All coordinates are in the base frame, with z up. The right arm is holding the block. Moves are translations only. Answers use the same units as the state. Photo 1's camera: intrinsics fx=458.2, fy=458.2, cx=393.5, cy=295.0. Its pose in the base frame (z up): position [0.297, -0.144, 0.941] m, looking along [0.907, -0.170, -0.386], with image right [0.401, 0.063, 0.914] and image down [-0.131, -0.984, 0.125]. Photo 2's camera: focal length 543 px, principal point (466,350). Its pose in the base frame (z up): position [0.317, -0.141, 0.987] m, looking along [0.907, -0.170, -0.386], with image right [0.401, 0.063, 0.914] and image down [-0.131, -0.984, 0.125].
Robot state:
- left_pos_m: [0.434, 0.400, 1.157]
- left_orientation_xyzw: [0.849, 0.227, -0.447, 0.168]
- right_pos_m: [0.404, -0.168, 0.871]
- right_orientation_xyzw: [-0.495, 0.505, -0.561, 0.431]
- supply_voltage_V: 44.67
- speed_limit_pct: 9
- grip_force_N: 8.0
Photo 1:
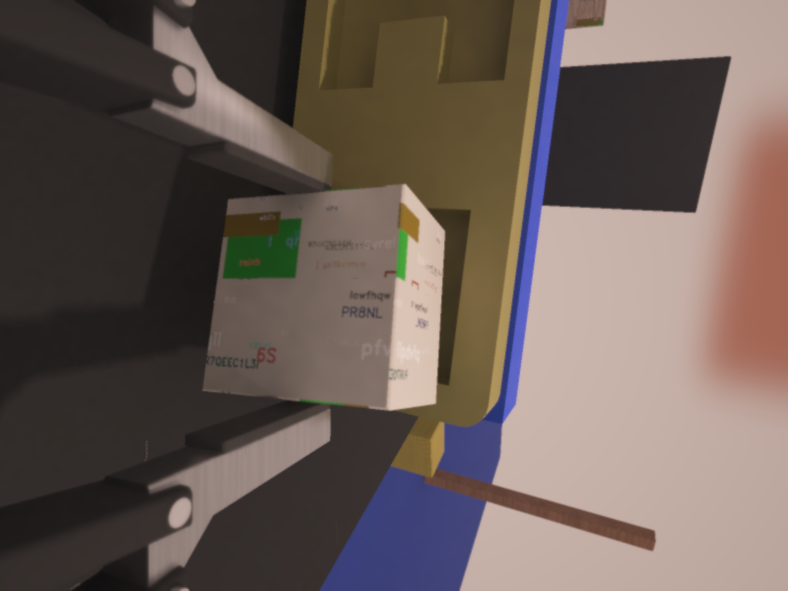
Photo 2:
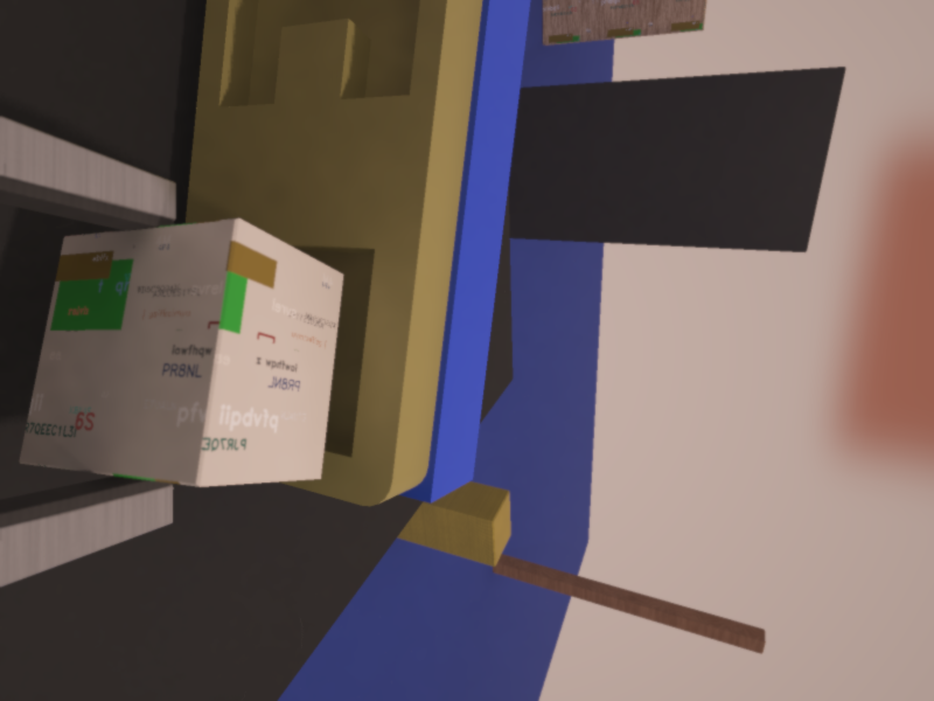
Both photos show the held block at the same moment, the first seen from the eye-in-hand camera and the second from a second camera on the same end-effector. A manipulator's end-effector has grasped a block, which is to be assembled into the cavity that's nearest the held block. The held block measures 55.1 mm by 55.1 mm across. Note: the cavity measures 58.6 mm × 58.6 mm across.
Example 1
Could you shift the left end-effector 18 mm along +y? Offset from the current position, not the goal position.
[0.000, 0.018, 0.000]
